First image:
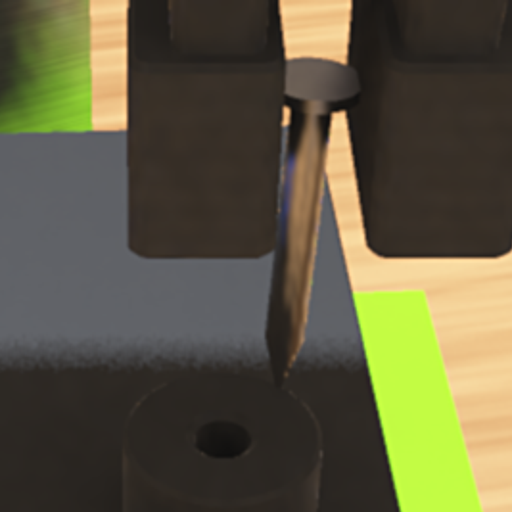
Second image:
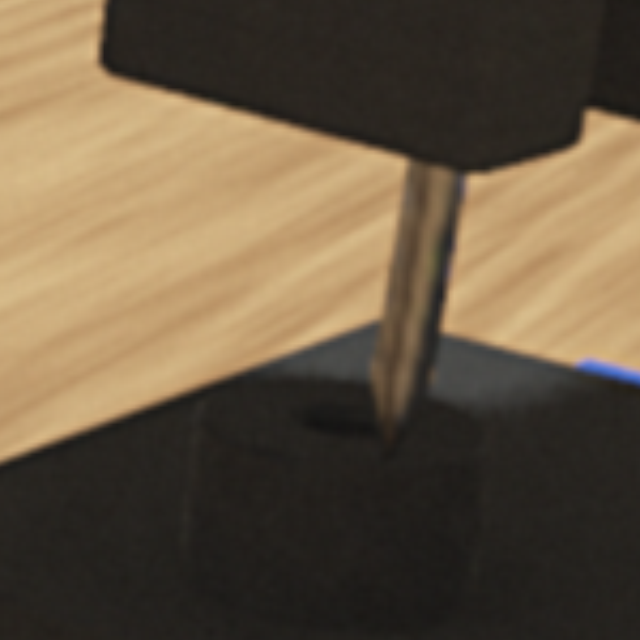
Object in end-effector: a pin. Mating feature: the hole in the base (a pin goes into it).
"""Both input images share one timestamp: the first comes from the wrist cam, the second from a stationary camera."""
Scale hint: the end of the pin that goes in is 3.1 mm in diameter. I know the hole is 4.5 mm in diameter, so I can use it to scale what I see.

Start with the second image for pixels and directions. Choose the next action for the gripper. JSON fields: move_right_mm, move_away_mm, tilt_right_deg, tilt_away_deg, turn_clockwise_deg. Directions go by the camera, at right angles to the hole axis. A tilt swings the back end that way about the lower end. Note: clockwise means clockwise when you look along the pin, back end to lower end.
{"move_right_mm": -2.4, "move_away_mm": 6.8, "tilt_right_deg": -3, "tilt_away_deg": 5, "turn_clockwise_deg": 0}
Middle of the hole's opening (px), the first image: (222, 433)
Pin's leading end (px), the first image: (278, 385)
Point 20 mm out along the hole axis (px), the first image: (231, 219)
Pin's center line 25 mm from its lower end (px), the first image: (313, 97)
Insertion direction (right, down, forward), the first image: [0.00, 0.72, 0.70]
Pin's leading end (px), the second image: (387, 461)
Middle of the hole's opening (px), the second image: (344, 420)
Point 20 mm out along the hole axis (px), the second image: (389, 44)
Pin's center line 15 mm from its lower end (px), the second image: (435, 182)
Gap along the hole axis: 0.2 mm
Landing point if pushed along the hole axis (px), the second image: (386, 465)
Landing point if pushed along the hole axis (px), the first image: (278, 387)
